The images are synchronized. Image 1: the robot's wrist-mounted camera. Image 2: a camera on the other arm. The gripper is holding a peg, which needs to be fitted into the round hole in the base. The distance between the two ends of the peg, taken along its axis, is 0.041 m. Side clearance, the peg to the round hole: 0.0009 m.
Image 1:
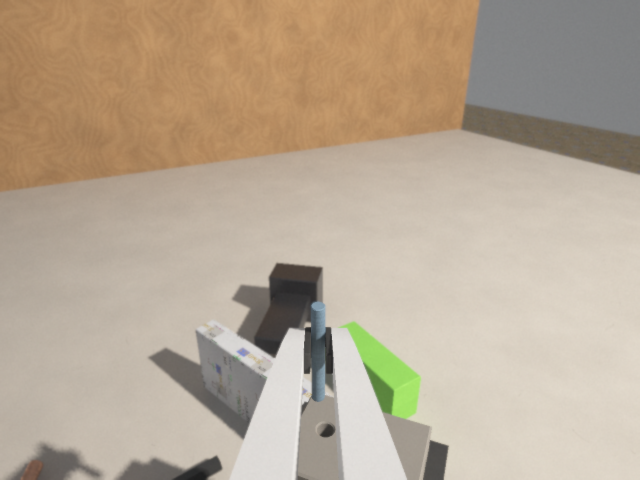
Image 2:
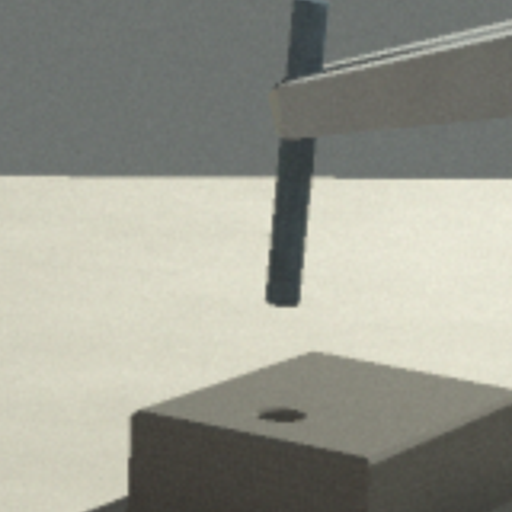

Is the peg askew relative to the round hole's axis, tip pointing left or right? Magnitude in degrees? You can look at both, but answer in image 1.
0 deg

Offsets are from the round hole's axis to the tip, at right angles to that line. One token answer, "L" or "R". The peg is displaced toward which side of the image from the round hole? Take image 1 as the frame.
L

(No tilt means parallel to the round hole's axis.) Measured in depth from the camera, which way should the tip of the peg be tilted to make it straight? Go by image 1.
Toward the camera

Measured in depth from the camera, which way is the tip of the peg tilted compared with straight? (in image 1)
Away from the camera

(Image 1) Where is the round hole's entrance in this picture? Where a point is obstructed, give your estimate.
(325, 429)

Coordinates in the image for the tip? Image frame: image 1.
(318, 397)

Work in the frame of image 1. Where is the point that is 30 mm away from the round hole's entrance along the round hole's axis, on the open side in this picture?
(326, 368)

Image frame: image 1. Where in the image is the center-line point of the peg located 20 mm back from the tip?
(318, 355)

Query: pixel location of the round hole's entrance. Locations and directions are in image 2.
(280, 414)

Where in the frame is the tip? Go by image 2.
(282, 304)

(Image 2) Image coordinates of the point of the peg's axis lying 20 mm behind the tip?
(296, 159)

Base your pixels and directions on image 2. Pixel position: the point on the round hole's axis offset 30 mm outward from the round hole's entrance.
(290, 201)

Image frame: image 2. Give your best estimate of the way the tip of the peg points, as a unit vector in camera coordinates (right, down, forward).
[-0.13, 0.95, 0.29]

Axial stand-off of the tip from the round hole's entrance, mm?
16.3 mm

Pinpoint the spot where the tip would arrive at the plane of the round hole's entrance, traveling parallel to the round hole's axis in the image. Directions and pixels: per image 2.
(276, 419)

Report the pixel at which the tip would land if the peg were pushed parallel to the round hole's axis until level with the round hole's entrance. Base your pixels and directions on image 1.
(318, 428)
